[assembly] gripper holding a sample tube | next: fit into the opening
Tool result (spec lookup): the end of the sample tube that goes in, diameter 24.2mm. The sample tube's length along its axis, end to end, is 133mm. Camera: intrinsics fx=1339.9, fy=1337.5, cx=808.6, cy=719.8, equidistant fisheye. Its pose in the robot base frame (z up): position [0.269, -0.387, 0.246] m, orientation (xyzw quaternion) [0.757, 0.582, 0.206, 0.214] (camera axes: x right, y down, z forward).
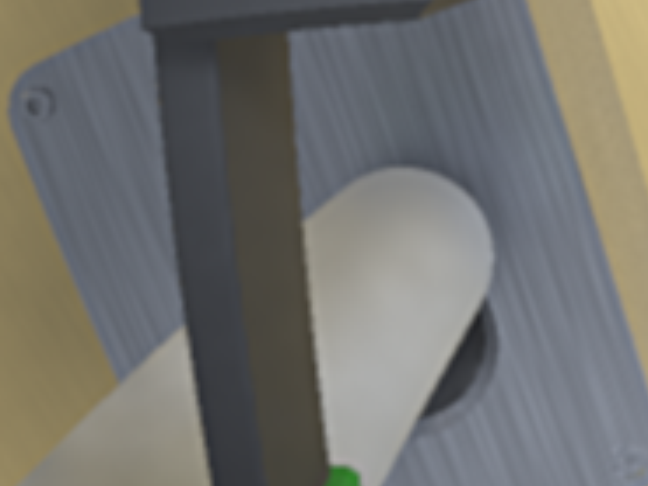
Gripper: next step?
Shift the sample tube 3.0 mm left and 12.5 mm down in the image. Then push it straight in.
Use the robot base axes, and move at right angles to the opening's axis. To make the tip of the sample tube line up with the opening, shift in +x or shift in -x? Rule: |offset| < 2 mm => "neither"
+x
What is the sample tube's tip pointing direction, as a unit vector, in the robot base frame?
[0.00, 0.00, -1.00]
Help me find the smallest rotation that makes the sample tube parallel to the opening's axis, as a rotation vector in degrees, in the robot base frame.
[0, 0, 0]
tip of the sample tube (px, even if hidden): [404, 255]
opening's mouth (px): [395, 342]
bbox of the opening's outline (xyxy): [308, 255, 483, 426]
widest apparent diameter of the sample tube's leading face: 161 px
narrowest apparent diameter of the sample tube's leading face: 156 px
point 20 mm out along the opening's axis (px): [360, 394]
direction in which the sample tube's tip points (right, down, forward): [-0.06, -0.56, 0.82]
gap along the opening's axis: 1.3 mm
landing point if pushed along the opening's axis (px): [406, 252]
